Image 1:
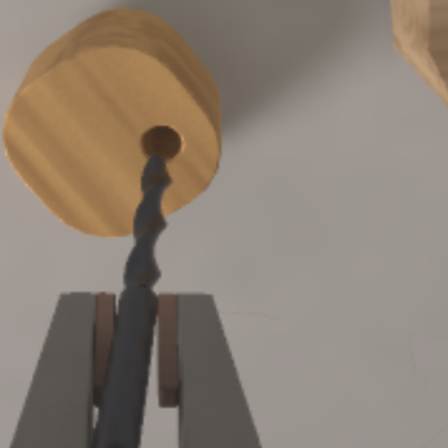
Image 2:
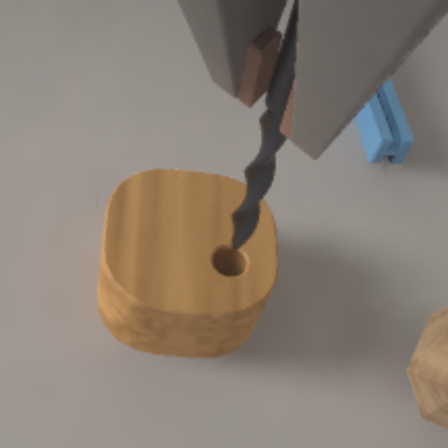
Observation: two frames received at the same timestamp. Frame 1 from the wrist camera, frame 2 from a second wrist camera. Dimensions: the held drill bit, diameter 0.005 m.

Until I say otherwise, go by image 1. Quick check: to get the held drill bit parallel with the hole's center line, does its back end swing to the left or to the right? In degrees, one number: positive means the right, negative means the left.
1
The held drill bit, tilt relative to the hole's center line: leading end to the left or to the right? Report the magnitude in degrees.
Right, 1°
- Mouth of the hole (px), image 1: (162, 144)
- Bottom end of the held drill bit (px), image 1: (159, 166)
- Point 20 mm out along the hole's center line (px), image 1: (154, 204)
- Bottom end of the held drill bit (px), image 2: (237, 239)
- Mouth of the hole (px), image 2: (230, 260)
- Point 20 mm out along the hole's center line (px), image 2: (254, 196)
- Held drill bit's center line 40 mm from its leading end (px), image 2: (288, 81)
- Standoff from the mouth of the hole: 7.5 mm
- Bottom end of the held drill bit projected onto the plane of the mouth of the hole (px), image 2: (229, 261)
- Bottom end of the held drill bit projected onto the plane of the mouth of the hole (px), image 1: (161, 145)
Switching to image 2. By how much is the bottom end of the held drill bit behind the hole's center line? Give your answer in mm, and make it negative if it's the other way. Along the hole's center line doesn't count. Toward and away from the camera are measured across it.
-0.2
